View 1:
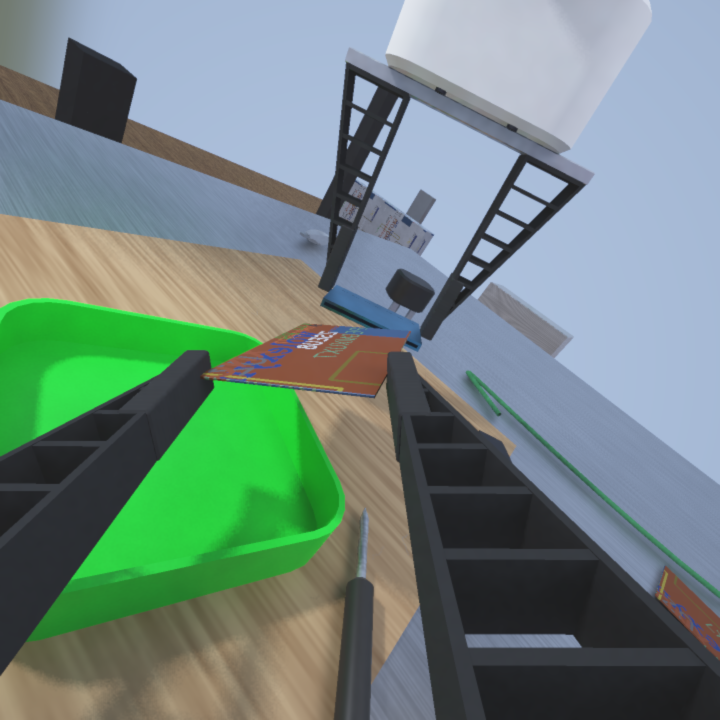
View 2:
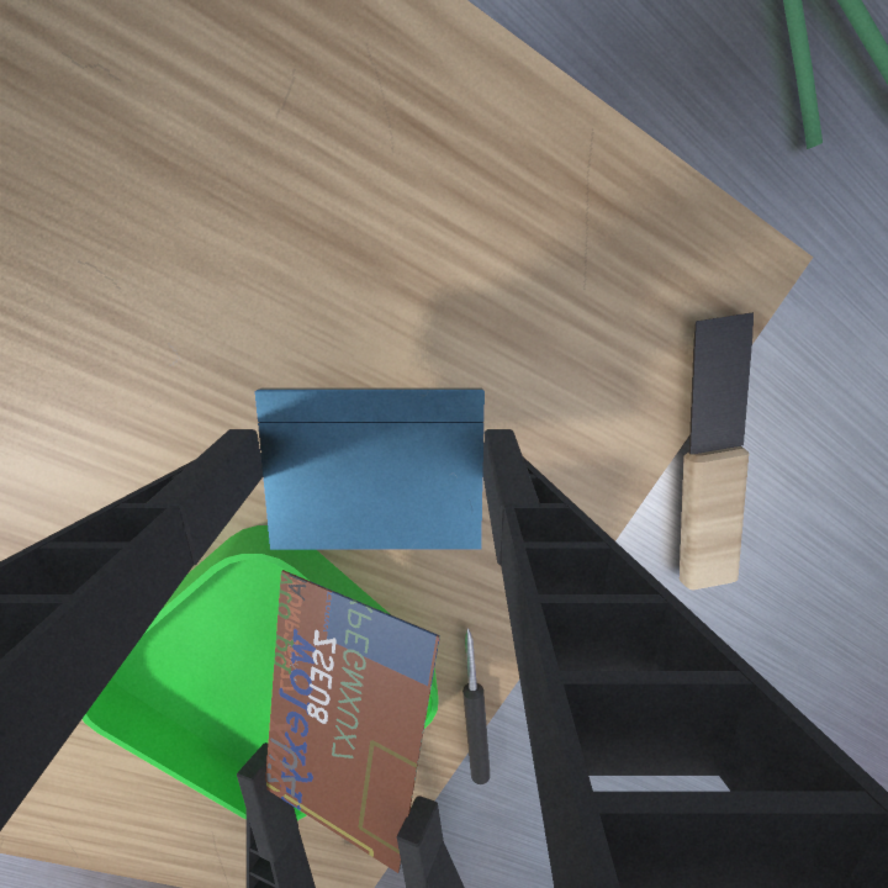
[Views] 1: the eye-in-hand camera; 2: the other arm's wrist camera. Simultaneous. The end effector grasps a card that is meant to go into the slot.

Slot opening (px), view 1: (371, 325)
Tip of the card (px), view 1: (356, 327)
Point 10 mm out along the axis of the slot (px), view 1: (369, 330)
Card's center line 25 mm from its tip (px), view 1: (341, 339)
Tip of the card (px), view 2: (355, 600)
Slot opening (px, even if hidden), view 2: (377, 545)
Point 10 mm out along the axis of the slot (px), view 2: (378, 577)
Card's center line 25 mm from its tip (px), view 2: (346, 673)
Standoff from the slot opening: 17.3 mm
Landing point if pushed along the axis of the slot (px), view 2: (352, 545)
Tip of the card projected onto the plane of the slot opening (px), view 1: (359, 319)
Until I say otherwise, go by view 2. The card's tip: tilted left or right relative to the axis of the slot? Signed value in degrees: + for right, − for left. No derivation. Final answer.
8
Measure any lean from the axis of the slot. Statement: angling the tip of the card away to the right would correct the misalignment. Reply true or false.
false
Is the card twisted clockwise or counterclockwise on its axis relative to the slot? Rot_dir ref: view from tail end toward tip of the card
Counterclockwise
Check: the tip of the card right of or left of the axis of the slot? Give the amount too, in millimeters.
6.8 mm left
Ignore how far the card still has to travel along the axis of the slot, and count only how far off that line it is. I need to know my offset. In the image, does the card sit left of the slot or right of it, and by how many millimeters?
Left of it, 6.8 mm
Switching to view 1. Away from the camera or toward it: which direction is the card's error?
Toward the camera.
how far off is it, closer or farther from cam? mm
closer, 0.9 mm
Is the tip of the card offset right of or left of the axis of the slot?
Left
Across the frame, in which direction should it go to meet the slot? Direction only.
right
